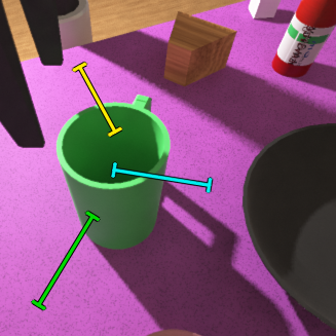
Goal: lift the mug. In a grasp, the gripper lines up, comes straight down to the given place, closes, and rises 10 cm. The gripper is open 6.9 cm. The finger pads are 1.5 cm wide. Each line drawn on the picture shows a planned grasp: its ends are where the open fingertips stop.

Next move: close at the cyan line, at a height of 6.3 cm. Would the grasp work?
Yes.
